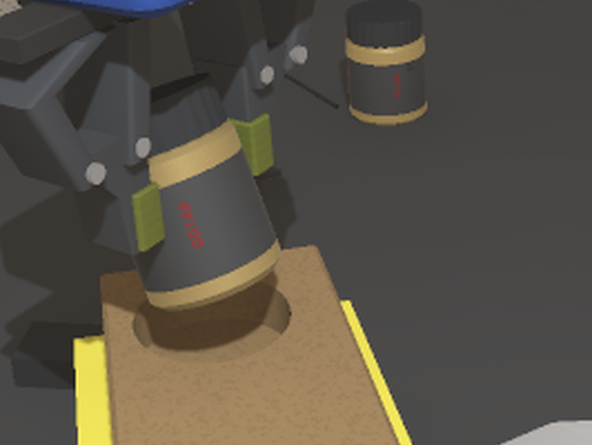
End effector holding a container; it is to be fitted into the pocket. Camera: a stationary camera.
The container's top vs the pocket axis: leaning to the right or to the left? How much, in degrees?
Left, 15 deg
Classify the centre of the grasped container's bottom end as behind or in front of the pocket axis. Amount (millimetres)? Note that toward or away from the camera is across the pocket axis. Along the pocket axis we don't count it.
Behind, 0.6 mm
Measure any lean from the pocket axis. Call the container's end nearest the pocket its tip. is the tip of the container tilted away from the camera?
no
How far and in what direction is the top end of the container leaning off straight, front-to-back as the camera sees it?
16° away from the camera
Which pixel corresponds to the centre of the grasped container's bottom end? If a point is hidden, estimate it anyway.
(217, 282)
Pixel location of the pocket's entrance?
(211, 316)
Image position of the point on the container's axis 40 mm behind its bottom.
(161, 133)
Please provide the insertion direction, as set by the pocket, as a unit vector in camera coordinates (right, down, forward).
[0.10, 0.94, 0.31]
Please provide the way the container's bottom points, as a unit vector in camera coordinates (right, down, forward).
[0.35, 0.93, 0.04]
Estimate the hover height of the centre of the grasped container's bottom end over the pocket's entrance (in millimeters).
9.2 mm
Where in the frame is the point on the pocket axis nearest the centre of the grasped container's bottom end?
(208, 284)
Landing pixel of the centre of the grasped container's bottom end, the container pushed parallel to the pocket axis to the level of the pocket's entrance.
(221, 314)
